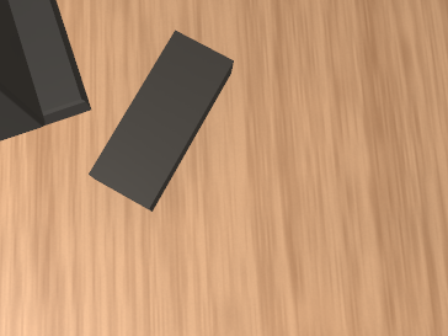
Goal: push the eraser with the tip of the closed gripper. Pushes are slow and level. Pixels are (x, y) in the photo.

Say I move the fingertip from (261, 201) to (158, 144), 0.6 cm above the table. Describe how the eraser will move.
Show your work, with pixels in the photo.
In the photo, it goes mostly left.
The center of mass is at (163, 121).
The push's line passes below the center of mass.
Pushing left, below the center of mass, turns it clockwise.
Answer: It slides, and turns clockwise by about 30° (seen from above).
